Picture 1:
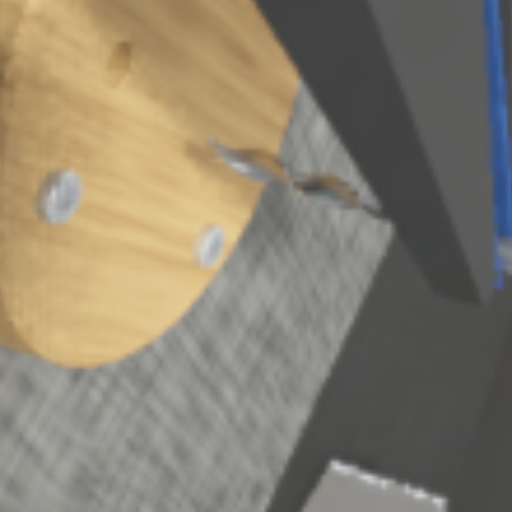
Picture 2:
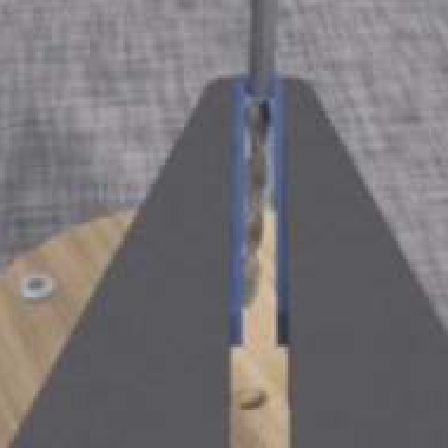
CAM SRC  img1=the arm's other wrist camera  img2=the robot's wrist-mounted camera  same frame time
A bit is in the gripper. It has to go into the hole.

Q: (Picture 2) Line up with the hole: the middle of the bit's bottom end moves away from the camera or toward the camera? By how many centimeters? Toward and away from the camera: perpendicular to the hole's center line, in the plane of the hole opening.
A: Toward, 1.0 cm
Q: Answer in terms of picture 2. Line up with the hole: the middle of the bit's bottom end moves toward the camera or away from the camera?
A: Toward
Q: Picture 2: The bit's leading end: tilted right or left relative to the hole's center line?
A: Left
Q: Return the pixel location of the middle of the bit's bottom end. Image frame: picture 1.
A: [211, 148]
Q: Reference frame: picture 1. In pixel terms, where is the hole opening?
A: [121, 64]
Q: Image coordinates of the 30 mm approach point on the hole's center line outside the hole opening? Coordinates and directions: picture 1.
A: [413, 152]
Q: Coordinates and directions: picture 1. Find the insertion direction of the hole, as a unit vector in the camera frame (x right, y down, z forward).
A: [-0.95, -0.28, 0.15]
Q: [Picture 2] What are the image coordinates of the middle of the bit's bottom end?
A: [247, 300]
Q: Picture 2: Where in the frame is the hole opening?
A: [248, 396]
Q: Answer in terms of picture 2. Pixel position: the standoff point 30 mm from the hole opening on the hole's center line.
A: [248, 199]
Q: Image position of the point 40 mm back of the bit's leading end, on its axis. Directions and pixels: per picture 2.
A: [263, 27]
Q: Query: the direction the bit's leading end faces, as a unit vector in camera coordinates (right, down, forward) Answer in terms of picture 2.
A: [-0.05, 0.89, 0.46]
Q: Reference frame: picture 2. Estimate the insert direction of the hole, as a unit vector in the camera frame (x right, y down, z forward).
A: [0.00, 0.89, 0.46]
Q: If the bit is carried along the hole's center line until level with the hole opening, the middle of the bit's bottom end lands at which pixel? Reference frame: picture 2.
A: [247, 345]
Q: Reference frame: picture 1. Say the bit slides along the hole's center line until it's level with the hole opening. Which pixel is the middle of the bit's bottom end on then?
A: [143, 128]
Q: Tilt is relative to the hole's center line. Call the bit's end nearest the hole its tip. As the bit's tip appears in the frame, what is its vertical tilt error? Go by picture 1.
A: Tip tilted up
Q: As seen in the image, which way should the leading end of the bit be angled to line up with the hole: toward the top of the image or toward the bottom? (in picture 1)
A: bottom
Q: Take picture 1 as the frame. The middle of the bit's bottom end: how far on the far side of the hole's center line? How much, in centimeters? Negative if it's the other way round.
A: 0.8
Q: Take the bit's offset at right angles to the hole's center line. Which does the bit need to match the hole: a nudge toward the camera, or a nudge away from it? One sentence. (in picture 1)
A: It needs a nudge toward the camera.
